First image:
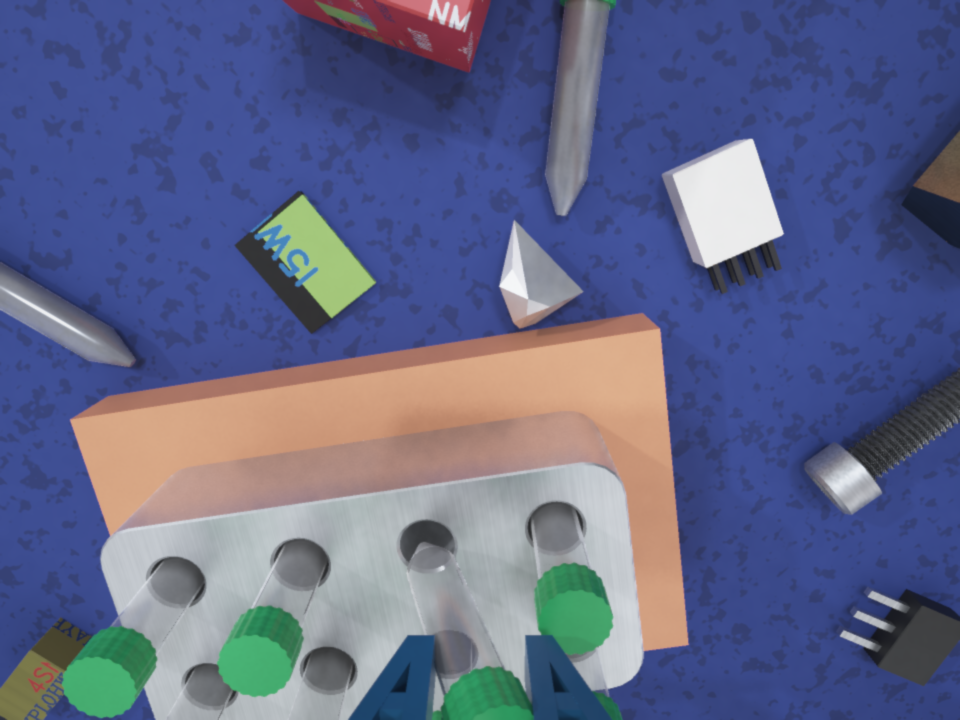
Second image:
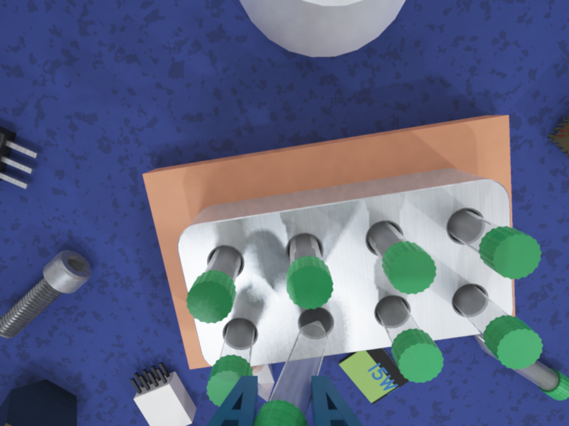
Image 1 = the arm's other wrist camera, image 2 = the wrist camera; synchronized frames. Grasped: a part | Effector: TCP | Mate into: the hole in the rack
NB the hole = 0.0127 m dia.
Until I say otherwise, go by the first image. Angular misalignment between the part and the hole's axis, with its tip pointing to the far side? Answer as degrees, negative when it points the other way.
4
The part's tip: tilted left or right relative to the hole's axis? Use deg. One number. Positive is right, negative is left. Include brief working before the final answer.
Tip at (423, 547)
50 mm back along its center line: (481, 701)
If it were straight, that would be at (398, 719)
The difference has a component of 80.3 px right
At about 6.33 px/mm, that's 80.3 / 6.33 = 12.7 mm
Its rear end leans asin(12.7 / 50) = 15° that way, so its tip points left
Answer: -15
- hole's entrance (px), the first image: (427, 546)
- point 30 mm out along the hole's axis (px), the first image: (415, 633)
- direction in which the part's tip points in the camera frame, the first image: [-0.26, -0.23, 0.94]
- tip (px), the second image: (317, 323)
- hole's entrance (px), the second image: (315, 323)
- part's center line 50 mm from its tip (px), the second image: (283, 419)
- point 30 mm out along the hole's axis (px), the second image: (323, 370)
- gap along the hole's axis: 0.5 mm
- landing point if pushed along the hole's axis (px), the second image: (317, 323)
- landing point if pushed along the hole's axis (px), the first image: (423, 546)
